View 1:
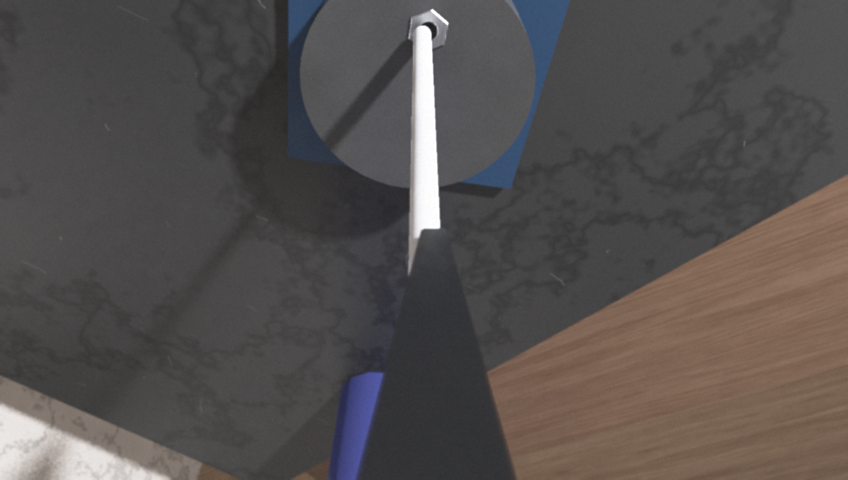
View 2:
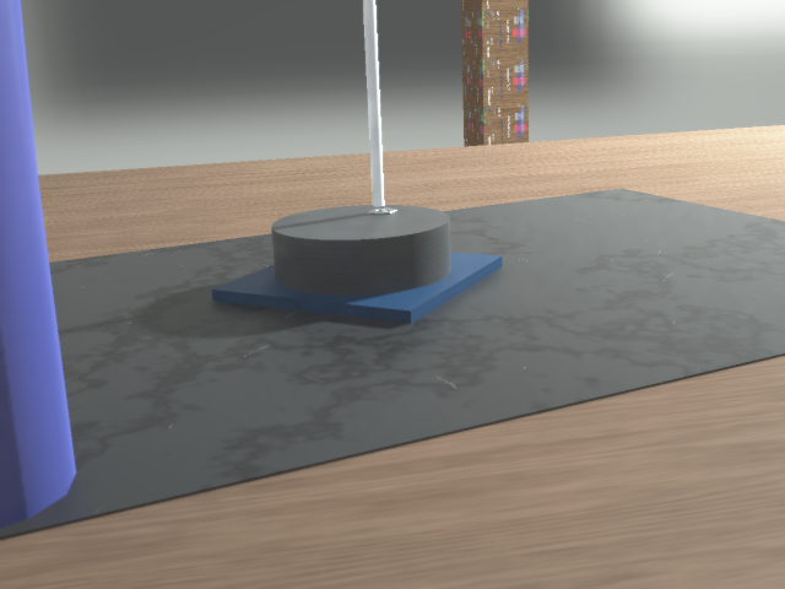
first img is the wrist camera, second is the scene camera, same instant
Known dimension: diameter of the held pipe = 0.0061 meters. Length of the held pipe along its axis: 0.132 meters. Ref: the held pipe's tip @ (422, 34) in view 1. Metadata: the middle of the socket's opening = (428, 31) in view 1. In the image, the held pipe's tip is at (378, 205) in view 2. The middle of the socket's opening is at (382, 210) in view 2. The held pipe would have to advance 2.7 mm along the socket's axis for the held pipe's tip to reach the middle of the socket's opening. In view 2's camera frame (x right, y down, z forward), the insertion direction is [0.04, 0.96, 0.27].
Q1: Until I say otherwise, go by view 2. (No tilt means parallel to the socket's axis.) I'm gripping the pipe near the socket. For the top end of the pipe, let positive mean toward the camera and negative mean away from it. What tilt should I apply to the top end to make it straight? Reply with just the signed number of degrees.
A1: -2.3
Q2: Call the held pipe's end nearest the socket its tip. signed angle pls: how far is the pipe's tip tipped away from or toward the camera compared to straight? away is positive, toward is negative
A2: +2.3°
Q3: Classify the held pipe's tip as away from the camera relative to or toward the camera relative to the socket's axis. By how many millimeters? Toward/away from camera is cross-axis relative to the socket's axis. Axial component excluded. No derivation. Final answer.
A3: Away, 0.5 mm
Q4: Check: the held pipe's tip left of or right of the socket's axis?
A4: Left
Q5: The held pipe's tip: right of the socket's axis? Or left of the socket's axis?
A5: Left
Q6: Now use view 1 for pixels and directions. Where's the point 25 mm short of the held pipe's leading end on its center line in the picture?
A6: (422, 64)
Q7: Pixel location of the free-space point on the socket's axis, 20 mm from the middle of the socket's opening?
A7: (428, 51)
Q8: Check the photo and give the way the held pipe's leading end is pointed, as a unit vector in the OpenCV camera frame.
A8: [-0.01, -0.66, 0.75]
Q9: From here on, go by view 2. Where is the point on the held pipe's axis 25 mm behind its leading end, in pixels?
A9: (376, 157)
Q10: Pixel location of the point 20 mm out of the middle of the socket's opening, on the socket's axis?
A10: (380, 171)
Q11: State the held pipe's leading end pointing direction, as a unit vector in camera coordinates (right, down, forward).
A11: [0.04, 0.95, 0.31]
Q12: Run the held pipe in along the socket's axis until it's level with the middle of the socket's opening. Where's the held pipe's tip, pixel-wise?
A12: (378, 210)
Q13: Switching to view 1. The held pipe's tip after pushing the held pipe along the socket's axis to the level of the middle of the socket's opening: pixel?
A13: (422, 32)
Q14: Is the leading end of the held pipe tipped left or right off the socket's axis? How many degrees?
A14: Left, 0.9°
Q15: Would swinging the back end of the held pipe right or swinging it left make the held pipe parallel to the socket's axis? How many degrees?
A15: Left, 0.9°
